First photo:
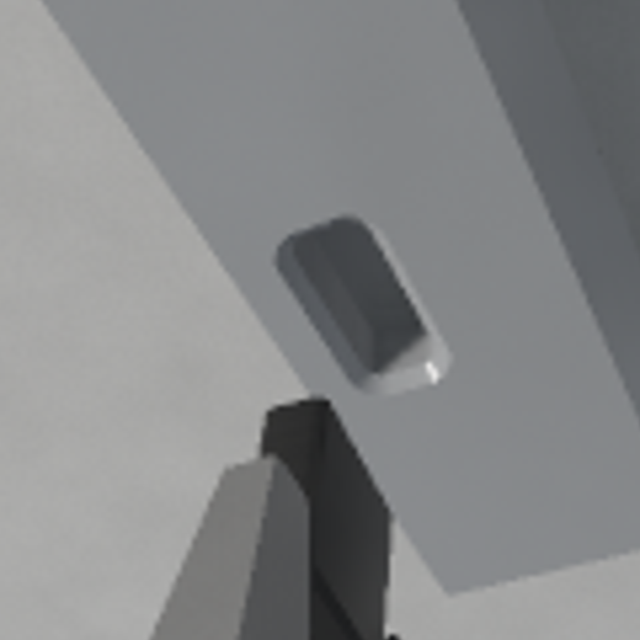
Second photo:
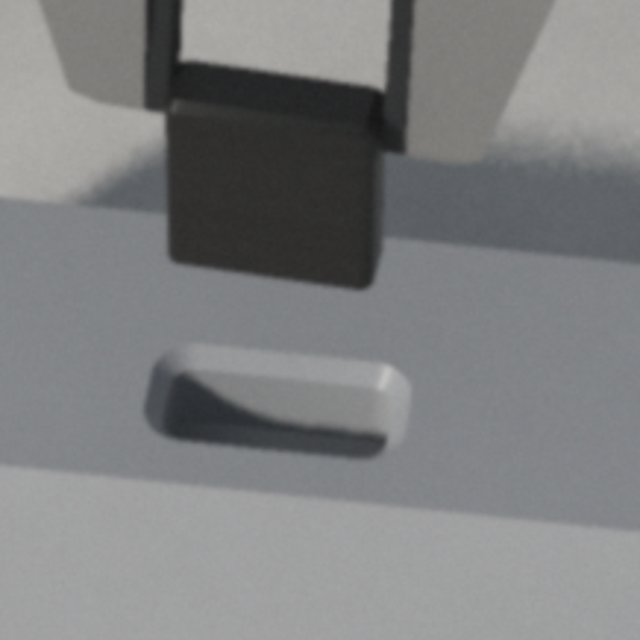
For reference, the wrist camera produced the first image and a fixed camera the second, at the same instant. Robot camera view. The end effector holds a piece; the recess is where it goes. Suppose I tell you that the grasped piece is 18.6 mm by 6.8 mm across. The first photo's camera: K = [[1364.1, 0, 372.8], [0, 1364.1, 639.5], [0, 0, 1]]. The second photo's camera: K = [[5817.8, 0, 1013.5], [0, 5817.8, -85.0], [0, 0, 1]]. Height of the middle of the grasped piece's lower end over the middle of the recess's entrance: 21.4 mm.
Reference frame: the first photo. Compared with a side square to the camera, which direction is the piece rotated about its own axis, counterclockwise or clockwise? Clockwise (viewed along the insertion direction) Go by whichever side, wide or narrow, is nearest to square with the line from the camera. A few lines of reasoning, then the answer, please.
Across its leading end, its midline runs from [308, 468] to [355, 457]
Square to the camera, that would run from [306, 459] to [357, 466]
So it's rolled about 28° counterclockwise
So: Counterclockwise
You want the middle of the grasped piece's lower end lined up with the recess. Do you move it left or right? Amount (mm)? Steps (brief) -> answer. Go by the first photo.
Leading end at [332, 462], recess at [365, 312]
Gap along the axis ≈ 21.4 mm
Pushed straight in, it lands at [348, 316]
Its miss has a component of 17.3 px left
Scale that way ≈ 9.32 px/mm
Offset = 17.3 / 9.32 = 1.9 mm
So: Right, 1.9 mm
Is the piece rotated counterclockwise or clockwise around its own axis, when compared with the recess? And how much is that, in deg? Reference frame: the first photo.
Clockwise, 4°
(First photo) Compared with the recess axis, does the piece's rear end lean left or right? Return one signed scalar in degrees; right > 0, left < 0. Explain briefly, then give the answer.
Leading end at [332, 462]
20 mm back along its center line: [313, 624]
If it were straight, that would be at [314, 625]
The difference has a component of 1.6 px left
At about 11.16 px/mm, that's 1.6 / 11.16 = 0.1 mm
Its rear end leans asin(0.1 / 20) = 0° that way
So: 0
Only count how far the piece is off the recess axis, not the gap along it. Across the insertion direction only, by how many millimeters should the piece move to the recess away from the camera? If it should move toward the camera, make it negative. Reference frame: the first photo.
-0.9 mm
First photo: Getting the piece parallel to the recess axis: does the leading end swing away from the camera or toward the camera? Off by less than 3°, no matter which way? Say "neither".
neither
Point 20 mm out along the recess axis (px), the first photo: [352, 447]
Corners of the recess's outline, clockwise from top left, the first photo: [283, 252], [360, 224], [442, 367], [370, 389]
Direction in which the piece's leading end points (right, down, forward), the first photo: [0.07, -0.80, 0.60]
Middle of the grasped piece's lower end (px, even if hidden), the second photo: [275, 257]
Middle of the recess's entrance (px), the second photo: [278, 401]
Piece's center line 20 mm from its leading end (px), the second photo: [275, 98]
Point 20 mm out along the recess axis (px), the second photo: [280, 251]
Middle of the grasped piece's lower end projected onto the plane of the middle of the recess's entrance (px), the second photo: [273, 417]
